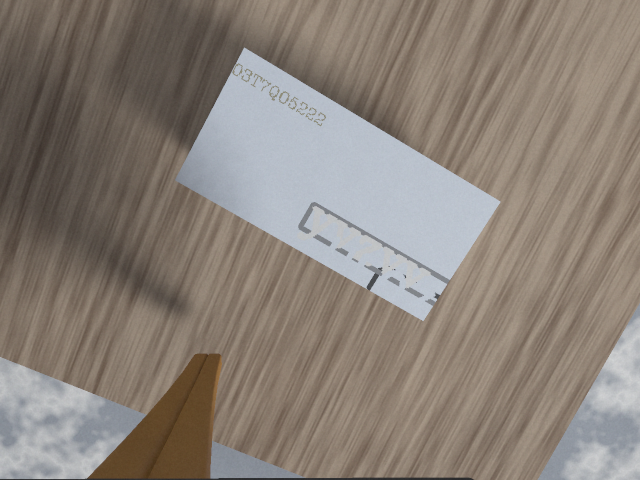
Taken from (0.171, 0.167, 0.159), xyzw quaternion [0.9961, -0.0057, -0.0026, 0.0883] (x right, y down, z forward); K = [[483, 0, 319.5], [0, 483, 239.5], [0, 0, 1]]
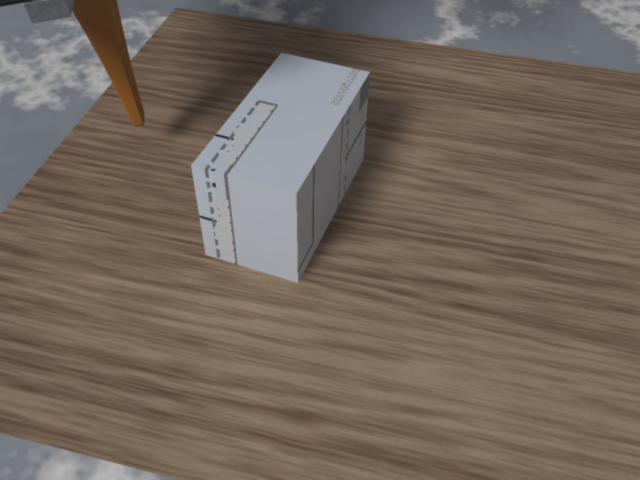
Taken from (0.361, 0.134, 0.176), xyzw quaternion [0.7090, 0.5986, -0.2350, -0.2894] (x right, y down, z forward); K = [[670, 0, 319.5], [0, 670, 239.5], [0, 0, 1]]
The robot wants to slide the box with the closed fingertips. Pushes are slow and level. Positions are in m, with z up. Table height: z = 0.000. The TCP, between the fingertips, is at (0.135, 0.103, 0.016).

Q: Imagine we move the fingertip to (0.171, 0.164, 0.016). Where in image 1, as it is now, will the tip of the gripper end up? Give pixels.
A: (321, 163)

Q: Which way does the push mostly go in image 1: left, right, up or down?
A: up

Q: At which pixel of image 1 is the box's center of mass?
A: (335, 185)

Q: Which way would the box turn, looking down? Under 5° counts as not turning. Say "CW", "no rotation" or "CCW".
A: CW
